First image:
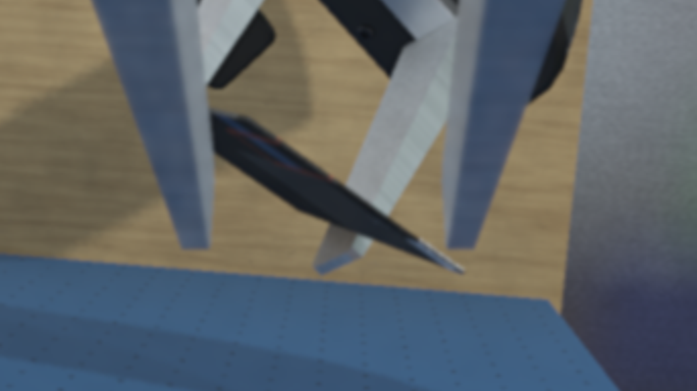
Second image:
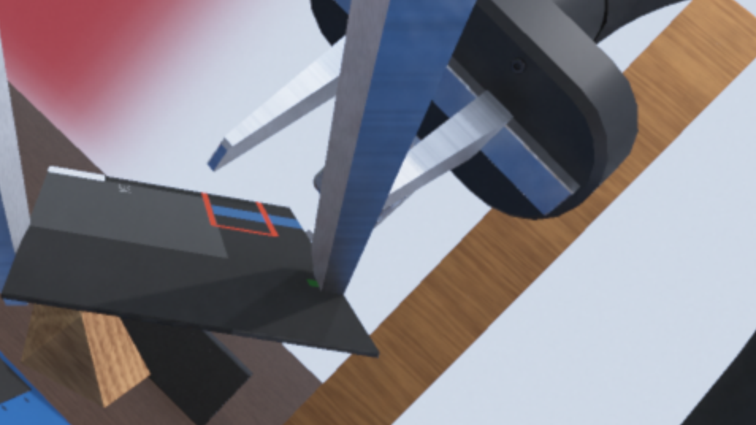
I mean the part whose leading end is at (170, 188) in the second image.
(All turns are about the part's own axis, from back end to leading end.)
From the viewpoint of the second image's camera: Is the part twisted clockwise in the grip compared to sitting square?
Yes
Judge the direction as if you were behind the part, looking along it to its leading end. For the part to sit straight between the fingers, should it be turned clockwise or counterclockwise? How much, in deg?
Counterclockwise, 10 deg
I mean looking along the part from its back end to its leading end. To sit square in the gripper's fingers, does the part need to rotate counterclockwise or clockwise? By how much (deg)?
Counterclockwise, 10 deg
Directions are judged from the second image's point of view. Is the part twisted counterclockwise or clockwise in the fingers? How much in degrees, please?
Clockwise, 10 deg
